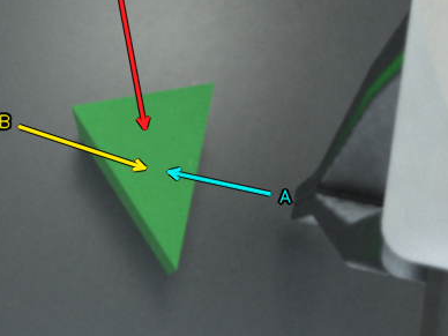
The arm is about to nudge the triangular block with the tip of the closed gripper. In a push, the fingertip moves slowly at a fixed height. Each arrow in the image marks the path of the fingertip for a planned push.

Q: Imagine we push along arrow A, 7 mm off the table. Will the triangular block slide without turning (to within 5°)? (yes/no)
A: yes
